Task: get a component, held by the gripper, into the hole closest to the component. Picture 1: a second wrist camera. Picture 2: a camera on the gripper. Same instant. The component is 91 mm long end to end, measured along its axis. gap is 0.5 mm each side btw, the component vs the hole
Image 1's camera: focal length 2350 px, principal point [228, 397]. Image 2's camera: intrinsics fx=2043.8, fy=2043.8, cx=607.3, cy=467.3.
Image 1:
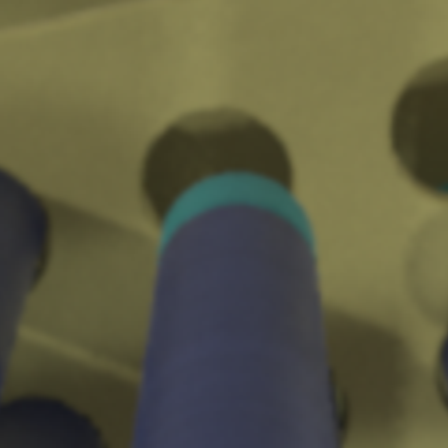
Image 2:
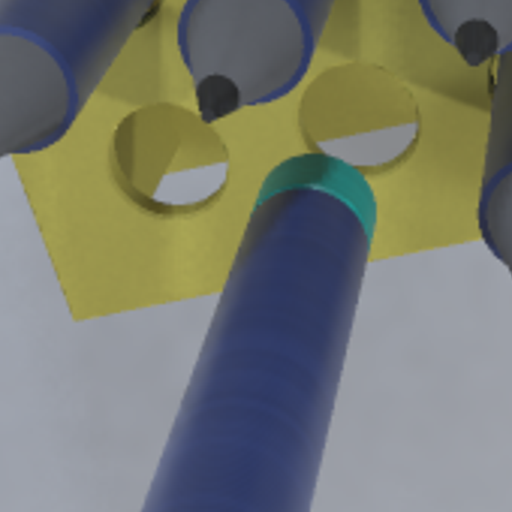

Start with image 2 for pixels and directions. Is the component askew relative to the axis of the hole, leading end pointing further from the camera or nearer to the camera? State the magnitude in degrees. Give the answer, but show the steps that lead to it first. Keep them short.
Leading end at [318, 205]
30 mm back along its center line: [273, 356]
If it were straight, that would be at [270, 356]
The difference has a component of 1.2 px nearer to the camera
At about 11.83 px/mm, that's 1.2 / 11.83 = 0.1 mm
Its back end leans asin(0.1 / 30) = 0° that way
Final answer: 0°
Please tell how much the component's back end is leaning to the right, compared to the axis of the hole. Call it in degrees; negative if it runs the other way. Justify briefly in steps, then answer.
Leading end at [318, 205]
30 mm back along its center line: [273, 356]
If it were straight, that would be at [270, 356]
The difference has a component of 3.1 px to the right
At about 13.55 px/mm, that's 3.1 / 13.55 = 0.2 mm
Its back end leans asin(0.2 / 30) = 0° that way
Final answer: 0
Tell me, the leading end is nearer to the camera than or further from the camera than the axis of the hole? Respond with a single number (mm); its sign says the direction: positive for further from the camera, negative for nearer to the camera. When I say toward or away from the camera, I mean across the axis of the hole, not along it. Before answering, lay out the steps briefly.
Image 2: leading end at [318, 205], hole at [357, 122]
Image 1: leading end at [237, 245], hole at [218, 184]
Let g be the gap along the axis, d the offset away from image 2's camera, and s the offset to the right in image 2
s ≈ -1.1 mm
In image 2 it looks 7.9 mm out along the axis: 0.35 g + 0.93 d + 0.01 s = 7.9
In image 1 it looks 4.0 mm out along the axis: 0.24 g - 0.92 d - 0.31 s = 4.0
Solving: g = 19.6 mm, d = 1.1 mm
Final answer: 1.1
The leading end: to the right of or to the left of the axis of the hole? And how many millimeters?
1.1 mm left
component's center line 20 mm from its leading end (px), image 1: [236, 334]
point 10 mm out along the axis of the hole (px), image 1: [217, 218]
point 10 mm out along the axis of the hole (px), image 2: [345, 159]
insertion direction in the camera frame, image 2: [0.00, -0.49, 0.87]
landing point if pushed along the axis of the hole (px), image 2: [343, 128]
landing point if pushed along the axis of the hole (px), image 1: [236, 176]
